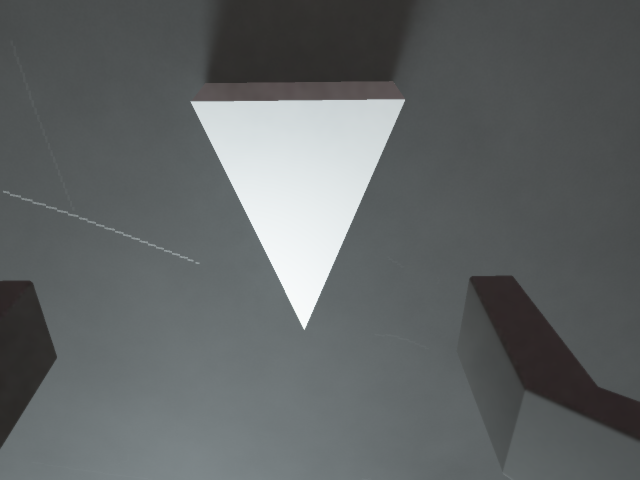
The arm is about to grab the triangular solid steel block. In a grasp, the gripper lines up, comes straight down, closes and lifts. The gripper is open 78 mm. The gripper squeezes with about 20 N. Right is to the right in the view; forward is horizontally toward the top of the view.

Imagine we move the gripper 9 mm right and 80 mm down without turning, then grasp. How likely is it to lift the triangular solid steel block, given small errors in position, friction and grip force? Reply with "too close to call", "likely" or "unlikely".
likely
